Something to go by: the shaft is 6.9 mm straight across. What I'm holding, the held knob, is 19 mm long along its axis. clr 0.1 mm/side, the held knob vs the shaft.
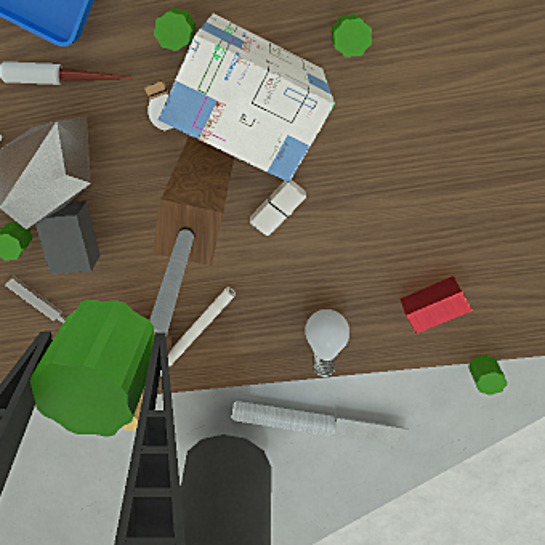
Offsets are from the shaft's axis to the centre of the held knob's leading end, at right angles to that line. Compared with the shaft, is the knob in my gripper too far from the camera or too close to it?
It's too close to the camera.

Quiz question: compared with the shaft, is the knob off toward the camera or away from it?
Toward it

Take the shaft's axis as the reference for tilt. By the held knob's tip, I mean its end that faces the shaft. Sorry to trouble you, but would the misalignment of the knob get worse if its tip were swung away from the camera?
No

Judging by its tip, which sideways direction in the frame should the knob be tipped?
Left
